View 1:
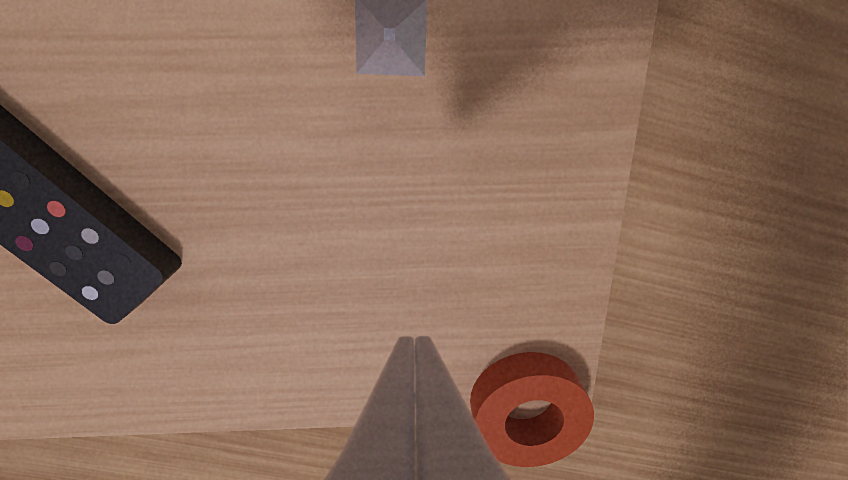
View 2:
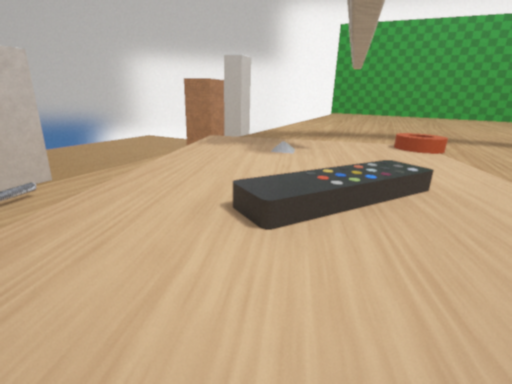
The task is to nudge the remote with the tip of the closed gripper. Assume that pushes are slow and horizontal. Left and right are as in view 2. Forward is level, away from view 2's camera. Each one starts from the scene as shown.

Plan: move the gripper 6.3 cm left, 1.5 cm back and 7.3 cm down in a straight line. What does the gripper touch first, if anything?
Nothing

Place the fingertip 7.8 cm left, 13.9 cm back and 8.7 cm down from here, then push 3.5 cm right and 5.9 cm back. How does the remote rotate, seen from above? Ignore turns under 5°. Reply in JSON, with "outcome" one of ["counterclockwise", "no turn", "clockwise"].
{"outcome": "counterclockwise"}

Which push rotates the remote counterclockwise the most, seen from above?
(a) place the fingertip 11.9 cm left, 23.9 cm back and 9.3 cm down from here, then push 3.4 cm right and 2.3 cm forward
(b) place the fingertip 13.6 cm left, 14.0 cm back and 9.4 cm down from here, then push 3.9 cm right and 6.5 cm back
(b)

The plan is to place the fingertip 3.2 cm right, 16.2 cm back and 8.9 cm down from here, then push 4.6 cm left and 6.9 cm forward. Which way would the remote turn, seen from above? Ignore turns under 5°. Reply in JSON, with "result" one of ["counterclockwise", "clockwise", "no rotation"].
{"result": "counterclockwise"}

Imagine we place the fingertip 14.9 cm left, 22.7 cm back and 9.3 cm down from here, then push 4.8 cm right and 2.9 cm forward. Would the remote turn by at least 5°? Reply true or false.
false

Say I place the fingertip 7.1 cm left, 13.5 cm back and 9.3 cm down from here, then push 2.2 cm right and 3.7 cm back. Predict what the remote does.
It slides, and turns clockwise by about 20° (seen from above).
